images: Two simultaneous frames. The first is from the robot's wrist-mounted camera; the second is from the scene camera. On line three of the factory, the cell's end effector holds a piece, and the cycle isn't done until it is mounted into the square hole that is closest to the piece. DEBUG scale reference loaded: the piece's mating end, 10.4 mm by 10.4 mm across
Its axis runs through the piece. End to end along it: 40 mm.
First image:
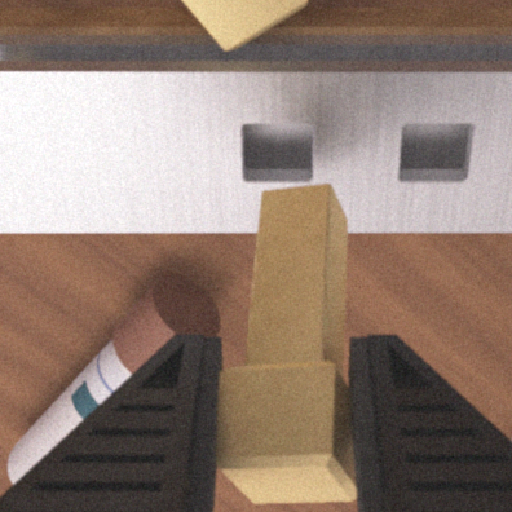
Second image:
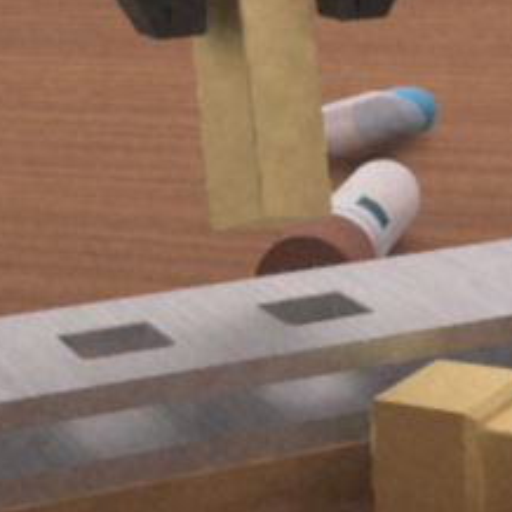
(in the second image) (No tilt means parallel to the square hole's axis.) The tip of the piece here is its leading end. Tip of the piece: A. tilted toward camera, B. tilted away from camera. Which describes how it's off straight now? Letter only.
A
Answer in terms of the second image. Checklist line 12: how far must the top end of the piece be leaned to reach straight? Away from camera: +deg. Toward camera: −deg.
-19°
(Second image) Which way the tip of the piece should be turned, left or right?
It should be turned to the left.
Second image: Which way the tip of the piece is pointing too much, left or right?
It points too much to the right.
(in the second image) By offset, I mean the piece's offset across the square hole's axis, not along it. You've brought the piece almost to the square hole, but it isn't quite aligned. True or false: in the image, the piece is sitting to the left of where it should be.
True
